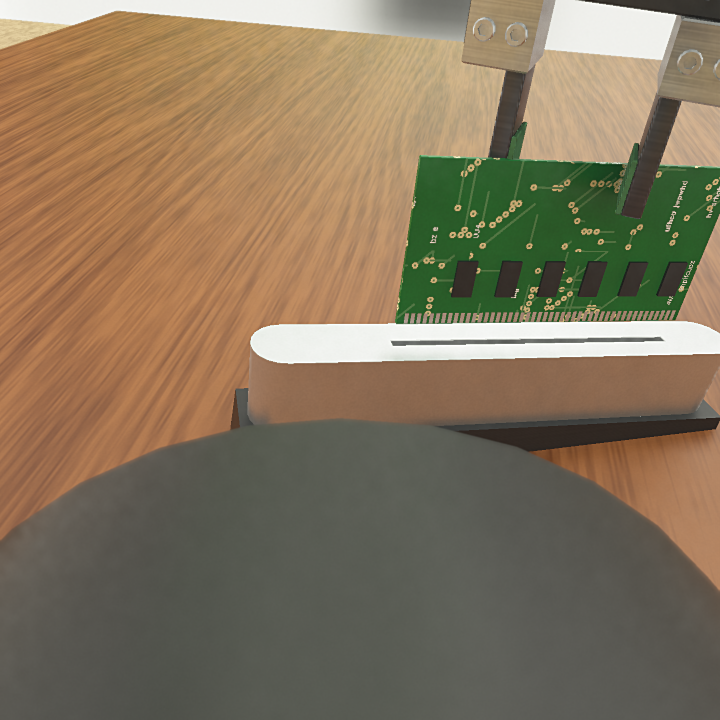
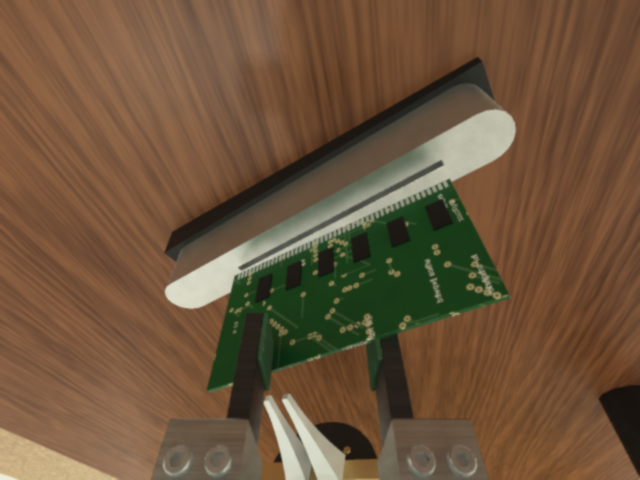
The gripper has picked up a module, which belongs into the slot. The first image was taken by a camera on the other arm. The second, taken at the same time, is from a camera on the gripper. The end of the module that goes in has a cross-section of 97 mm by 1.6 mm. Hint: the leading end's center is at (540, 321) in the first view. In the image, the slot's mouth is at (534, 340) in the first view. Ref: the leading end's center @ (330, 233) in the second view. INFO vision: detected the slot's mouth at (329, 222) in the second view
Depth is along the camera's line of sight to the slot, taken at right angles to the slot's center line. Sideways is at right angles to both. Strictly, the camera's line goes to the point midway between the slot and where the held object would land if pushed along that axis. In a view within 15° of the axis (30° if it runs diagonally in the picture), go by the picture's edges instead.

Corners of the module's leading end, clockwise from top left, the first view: (402, 322), (666, 318), (668, 320), (403, 324)
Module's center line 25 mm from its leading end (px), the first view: (561, 250)
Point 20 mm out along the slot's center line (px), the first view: (552, 287)
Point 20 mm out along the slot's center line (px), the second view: (332, 255)
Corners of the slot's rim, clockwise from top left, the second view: (239, 266), (437, 162), (440, 167), (243, 269)
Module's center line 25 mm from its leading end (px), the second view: (331, 281)
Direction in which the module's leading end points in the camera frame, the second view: [0.00, -0.67, 0.75]
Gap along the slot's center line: 7.4 mm
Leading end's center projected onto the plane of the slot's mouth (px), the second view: (329, 222)
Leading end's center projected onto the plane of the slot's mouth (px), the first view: (534, 340)
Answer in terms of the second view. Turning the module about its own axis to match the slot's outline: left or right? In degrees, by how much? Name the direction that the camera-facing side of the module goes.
2 degrees left
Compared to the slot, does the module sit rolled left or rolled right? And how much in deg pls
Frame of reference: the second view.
2 degrees right
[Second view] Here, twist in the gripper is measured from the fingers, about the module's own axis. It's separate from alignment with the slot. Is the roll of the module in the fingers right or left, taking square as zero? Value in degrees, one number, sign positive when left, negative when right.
+31
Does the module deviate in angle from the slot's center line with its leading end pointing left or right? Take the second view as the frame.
Right
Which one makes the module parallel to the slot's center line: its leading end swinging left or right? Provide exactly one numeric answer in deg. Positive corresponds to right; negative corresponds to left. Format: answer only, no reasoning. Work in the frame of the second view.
-2
